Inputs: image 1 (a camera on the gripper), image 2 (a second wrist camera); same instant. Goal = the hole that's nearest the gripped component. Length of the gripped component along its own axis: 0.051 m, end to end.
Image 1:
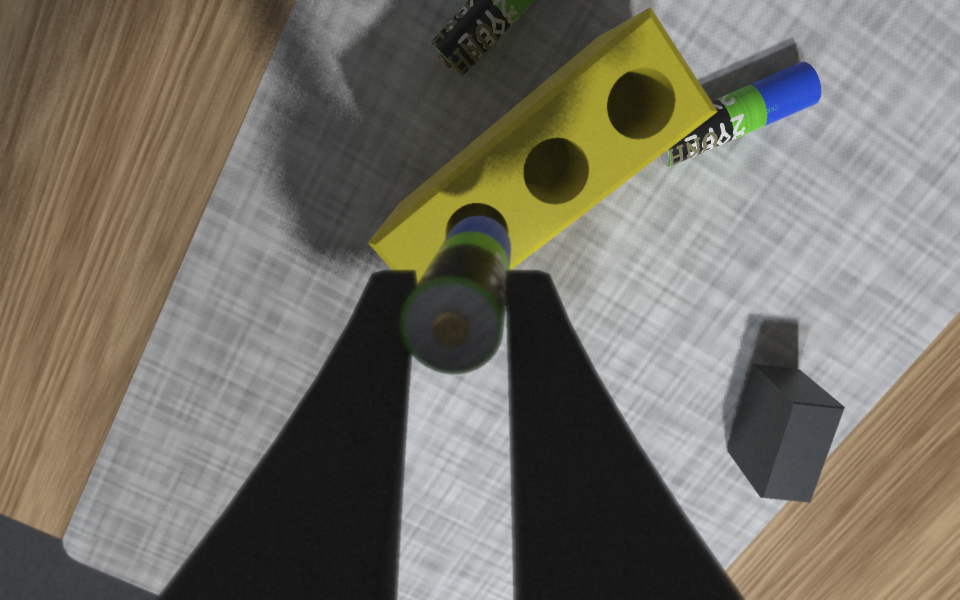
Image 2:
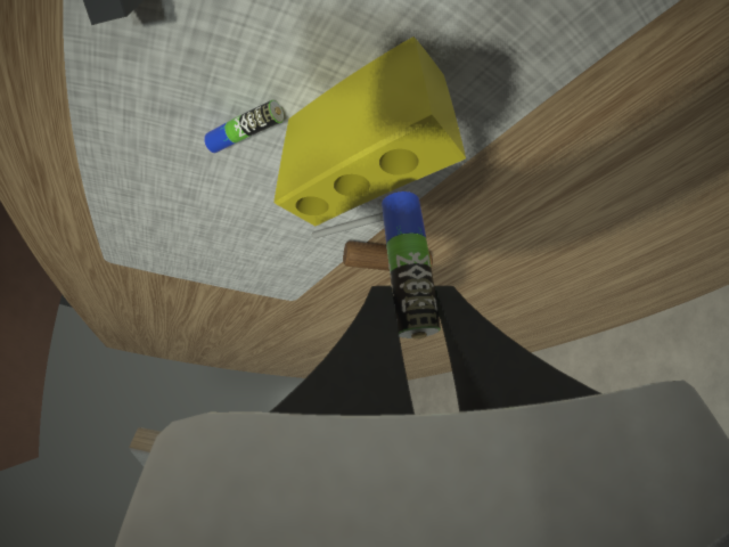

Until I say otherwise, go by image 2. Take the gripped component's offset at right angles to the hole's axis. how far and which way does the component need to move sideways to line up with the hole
0.6 mm right

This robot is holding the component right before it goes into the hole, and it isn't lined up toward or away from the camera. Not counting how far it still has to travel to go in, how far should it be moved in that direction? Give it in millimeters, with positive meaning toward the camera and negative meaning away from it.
+1.1 mm

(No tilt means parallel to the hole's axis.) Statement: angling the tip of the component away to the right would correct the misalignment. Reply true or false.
true

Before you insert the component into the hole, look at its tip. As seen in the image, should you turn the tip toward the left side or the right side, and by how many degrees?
The right side, 4 degrees
